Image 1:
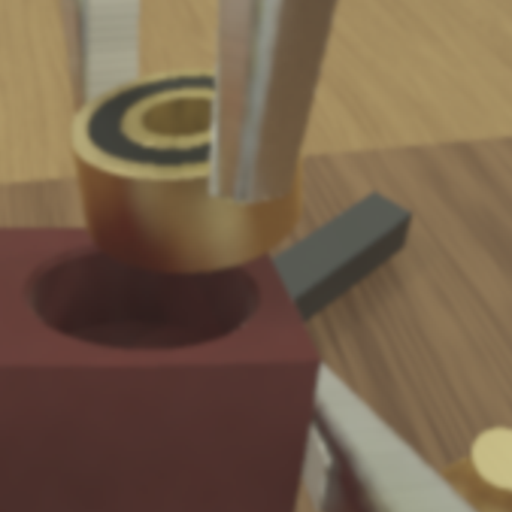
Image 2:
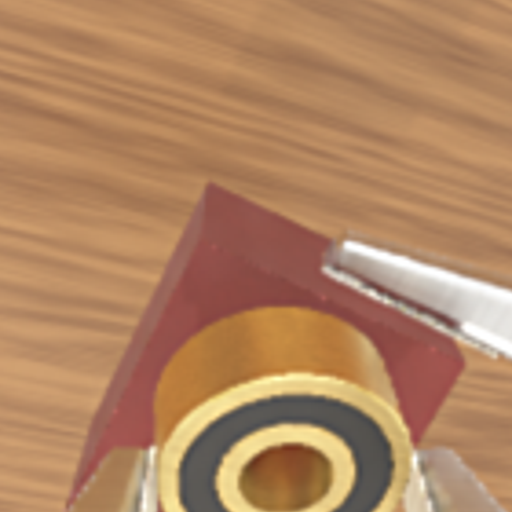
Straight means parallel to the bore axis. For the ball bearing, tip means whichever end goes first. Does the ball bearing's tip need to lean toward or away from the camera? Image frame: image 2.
It needs to lean away from the camera.
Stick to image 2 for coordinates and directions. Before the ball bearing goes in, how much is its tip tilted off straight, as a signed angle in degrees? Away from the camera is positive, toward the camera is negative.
-13°
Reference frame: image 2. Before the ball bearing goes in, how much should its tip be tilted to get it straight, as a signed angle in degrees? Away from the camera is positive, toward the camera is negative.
+13°
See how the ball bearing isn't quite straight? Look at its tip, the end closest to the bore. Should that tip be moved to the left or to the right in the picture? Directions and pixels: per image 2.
Right
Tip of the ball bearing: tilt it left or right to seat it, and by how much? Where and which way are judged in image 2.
Right by 5°
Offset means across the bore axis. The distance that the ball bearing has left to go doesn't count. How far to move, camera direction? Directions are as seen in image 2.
9.9 mm away from the camera.
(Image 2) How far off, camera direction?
9.9 mm too close to the camera.
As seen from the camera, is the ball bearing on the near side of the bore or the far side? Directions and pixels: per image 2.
near
